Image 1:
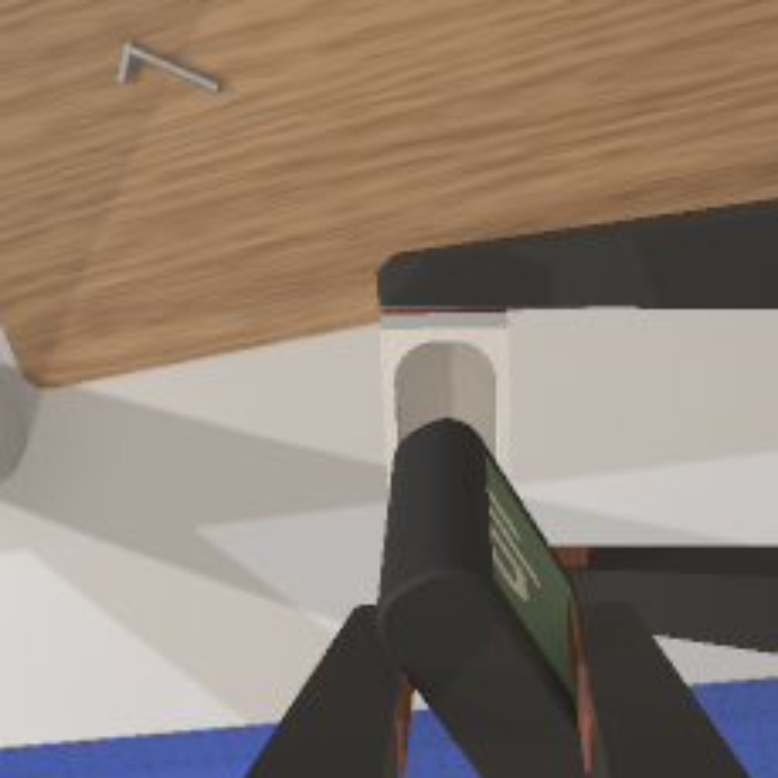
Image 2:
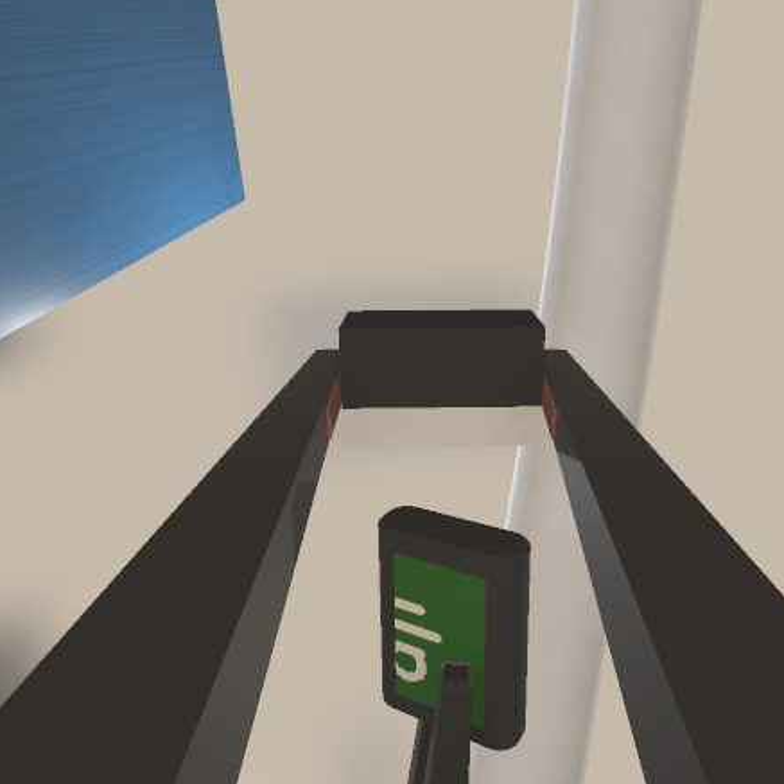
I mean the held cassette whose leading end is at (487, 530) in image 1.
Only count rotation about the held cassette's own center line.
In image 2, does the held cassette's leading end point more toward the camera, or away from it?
Toward
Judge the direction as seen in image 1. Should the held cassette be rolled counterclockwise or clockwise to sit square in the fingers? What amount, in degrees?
Clockwise, 30 degrees
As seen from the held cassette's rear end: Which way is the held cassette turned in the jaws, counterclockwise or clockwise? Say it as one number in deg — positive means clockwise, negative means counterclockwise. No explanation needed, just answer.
-30
